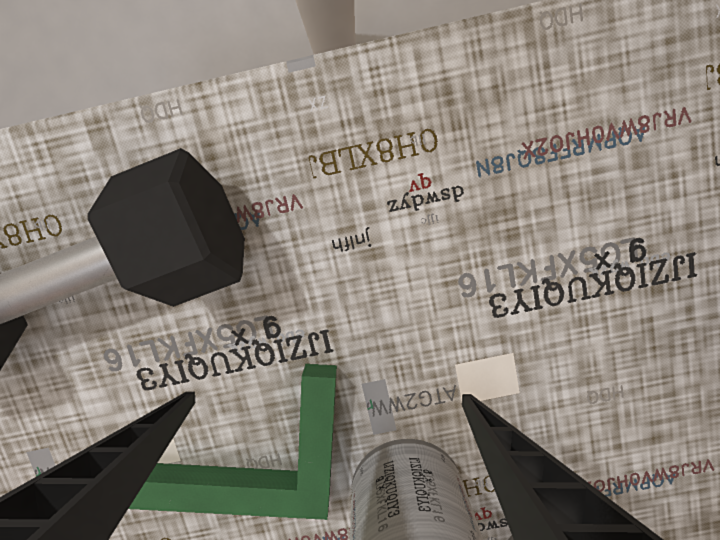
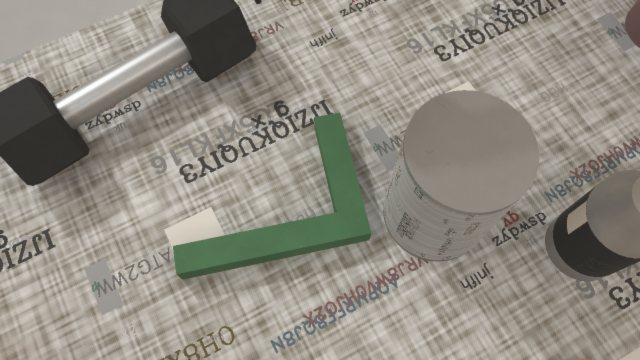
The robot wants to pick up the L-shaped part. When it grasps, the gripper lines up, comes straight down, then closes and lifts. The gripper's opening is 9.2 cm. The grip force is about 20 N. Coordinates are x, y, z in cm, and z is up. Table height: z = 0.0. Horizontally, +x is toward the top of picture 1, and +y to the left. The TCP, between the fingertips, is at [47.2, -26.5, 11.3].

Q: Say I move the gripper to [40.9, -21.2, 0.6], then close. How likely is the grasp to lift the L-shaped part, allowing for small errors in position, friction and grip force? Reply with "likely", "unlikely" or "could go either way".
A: could go either way

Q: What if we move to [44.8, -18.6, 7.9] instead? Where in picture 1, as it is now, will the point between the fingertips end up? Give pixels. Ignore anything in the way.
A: [155, 410]

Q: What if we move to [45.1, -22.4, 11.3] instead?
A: [216, 454]

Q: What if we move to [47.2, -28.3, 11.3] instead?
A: [382, 398]

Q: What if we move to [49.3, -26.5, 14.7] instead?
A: [317, 387]
